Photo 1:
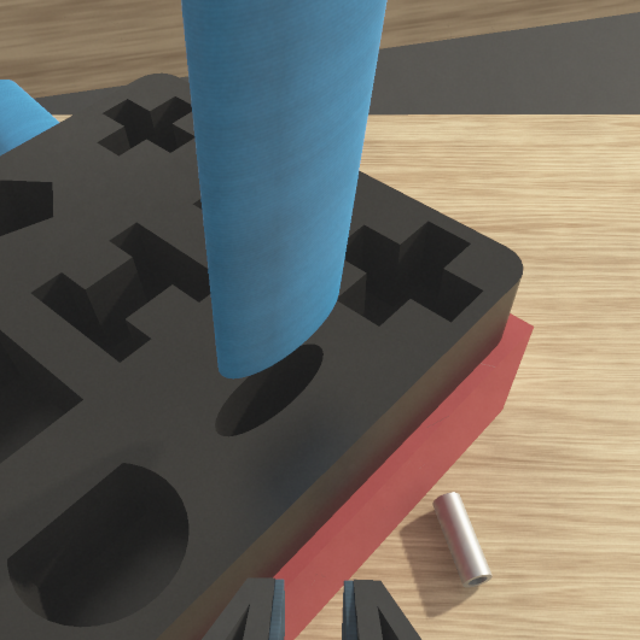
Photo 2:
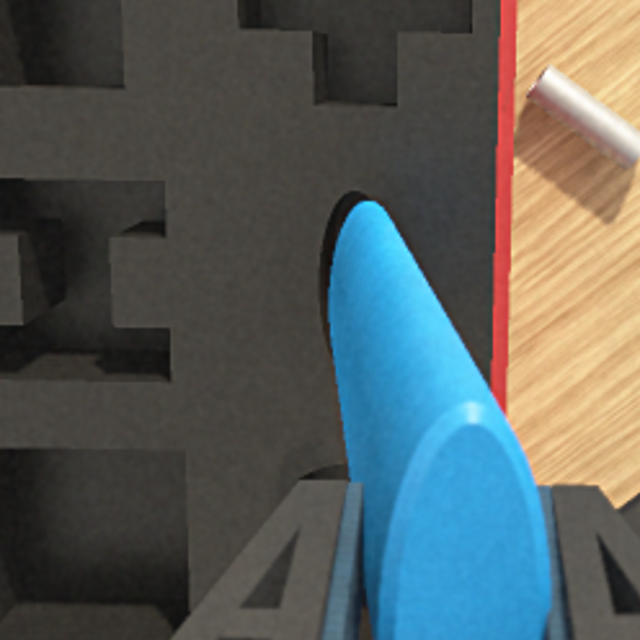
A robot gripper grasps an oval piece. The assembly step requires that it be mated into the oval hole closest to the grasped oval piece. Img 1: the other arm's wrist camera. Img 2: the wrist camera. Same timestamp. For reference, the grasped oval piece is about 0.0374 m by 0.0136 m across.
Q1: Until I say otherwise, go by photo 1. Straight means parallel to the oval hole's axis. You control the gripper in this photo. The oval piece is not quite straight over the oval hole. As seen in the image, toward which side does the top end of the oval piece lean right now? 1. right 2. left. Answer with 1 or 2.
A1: 1
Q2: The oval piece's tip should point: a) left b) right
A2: b
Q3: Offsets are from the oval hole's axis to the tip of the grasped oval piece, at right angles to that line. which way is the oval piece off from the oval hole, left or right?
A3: right
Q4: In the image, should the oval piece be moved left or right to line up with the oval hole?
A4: Left
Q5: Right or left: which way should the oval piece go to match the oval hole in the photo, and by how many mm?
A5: Left, 3.9 mm
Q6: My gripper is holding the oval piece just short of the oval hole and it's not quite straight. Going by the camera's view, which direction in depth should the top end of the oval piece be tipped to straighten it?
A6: Away from the camera
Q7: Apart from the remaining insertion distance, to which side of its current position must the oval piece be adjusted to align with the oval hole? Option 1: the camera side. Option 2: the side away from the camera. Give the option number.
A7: 2
